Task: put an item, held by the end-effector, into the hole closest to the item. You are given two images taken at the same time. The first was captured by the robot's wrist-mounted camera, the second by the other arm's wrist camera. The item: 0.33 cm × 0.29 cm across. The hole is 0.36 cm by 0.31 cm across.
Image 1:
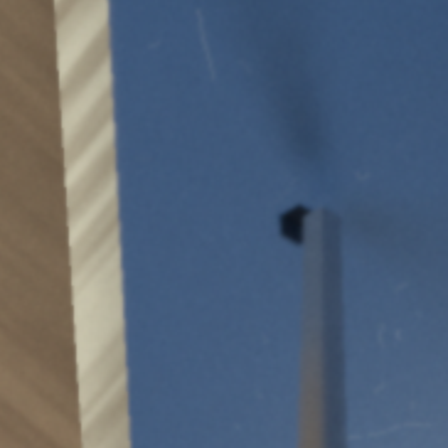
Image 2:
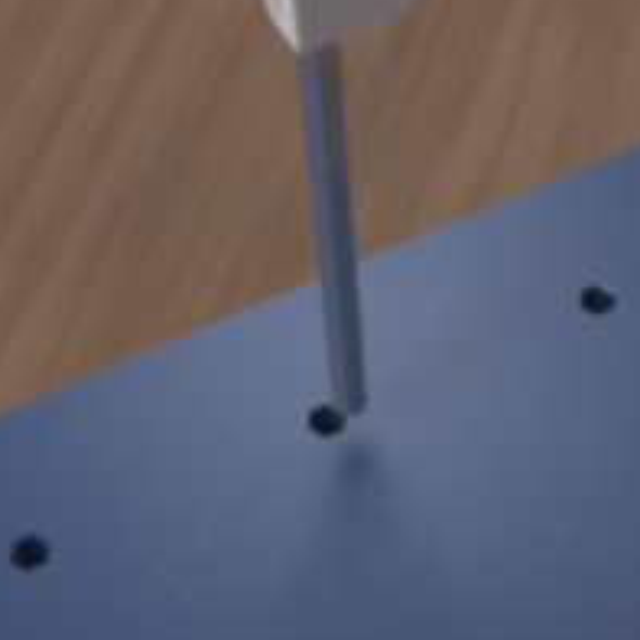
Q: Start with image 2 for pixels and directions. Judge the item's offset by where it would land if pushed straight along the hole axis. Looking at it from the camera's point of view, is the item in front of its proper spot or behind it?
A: front
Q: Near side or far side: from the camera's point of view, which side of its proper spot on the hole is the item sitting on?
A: Near side
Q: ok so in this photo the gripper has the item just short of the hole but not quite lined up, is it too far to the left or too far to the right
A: too far to the right
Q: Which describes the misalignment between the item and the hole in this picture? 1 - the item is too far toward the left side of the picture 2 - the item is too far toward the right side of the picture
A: 2
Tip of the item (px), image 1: (322, 224)
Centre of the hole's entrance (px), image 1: (299, 225)
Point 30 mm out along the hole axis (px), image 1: (294, 402)
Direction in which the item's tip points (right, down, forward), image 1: [0.00, -0.38, 0.92]
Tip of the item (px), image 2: (350, 403)
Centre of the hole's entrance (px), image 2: (326, 420)
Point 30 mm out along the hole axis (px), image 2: (301, 202)
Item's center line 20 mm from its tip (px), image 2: (337, 261)
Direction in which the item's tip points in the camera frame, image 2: [0.00, 0.47, 0.88]
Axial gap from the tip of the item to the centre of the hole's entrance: 4.0 mm
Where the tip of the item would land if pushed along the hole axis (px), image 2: (352, 427)
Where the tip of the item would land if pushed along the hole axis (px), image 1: (322, 206)
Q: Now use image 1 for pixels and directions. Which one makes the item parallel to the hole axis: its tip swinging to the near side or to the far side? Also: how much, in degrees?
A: 0.0 degrees
